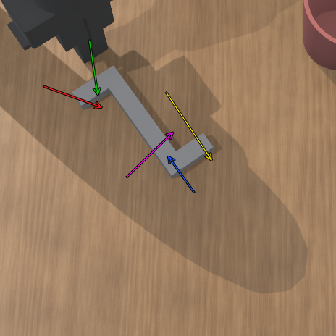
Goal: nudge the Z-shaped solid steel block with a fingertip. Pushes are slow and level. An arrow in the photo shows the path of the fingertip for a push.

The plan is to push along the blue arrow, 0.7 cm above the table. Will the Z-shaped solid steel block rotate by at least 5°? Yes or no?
No
